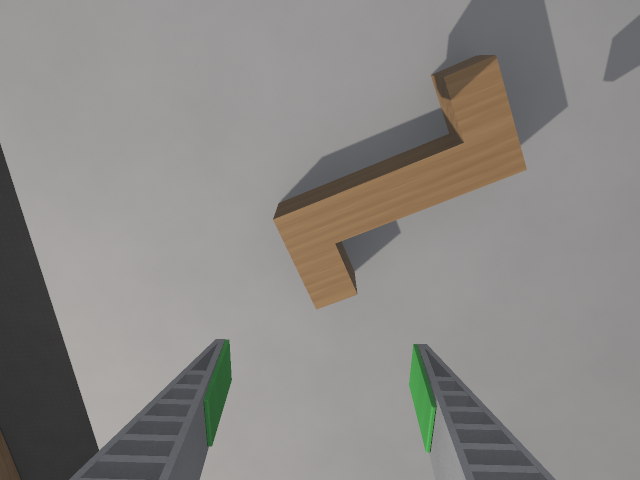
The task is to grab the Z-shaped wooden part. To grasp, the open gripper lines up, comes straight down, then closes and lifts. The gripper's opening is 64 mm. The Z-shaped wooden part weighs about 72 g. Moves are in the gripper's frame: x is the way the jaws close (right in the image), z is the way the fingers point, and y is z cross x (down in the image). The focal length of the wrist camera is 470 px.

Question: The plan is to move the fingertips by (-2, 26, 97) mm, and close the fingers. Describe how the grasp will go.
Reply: It slips out as the fingers close.

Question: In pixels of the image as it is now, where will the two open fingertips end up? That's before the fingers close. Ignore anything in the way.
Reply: (262, 295) and (374, 298)

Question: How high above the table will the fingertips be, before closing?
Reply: 8 mm
